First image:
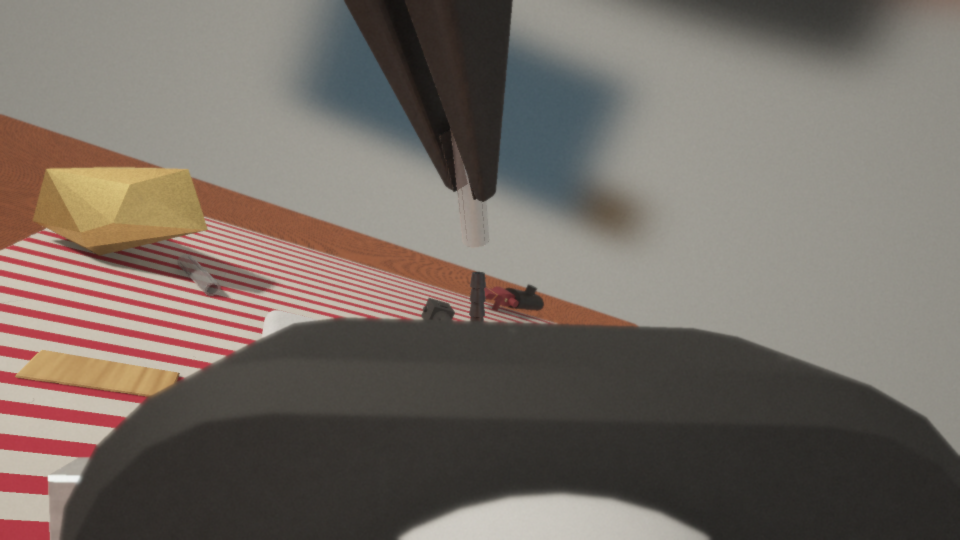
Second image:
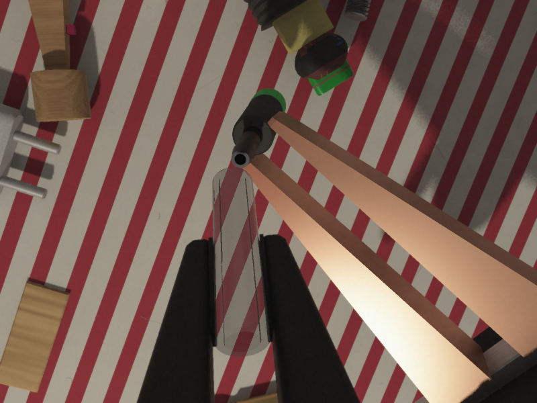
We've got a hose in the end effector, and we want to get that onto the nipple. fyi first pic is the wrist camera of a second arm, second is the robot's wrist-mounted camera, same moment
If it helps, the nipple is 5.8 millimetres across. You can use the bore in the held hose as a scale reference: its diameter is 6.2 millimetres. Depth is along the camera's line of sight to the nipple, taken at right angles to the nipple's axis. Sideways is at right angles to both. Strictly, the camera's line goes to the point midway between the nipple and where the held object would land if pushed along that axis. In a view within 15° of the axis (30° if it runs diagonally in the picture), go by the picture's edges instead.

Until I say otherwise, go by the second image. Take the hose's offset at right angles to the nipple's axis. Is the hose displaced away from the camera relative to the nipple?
Yes
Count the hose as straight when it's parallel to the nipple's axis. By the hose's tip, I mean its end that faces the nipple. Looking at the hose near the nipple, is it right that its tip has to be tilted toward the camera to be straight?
No
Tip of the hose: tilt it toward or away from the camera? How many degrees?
Away, 12.0°
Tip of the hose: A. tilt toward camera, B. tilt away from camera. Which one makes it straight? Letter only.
B
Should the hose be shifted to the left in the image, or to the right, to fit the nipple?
It should be shifted to the left.
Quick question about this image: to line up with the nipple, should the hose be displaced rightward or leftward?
It should be displaced leftward.
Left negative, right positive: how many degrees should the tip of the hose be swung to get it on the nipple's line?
19.3°
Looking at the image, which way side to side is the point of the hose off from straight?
Left
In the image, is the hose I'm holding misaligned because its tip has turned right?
No
